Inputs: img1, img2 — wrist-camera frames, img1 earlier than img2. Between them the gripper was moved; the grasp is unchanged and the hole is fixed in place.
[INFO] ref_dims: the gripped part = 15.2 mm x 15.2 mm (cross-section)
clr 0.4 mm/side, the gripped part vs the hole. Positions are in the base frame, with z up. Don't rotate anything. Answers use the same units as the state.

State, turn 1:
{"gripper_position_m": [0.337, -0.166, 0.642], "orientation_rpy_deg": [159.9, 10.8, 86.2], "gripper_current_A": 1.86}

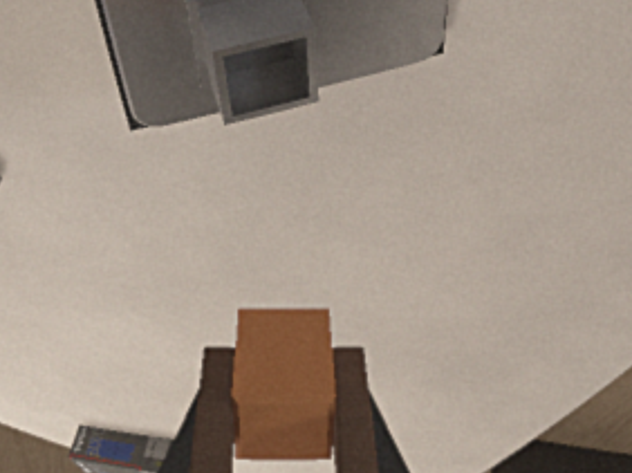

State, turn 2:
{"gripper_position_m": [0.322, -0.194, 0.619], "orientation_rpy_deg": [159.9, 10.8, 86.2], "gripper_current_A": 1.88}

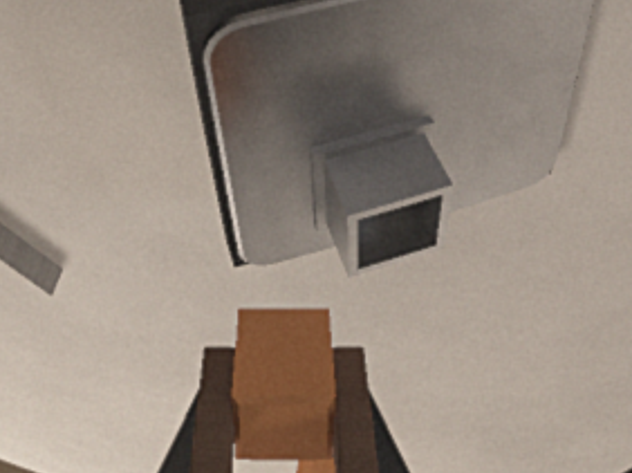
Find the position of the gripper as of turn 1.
[0.337, -0.166, 0.642]

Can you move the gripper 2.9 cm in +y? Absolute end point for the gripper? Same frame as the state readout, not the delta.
[0.322, -0.165, 0.619]
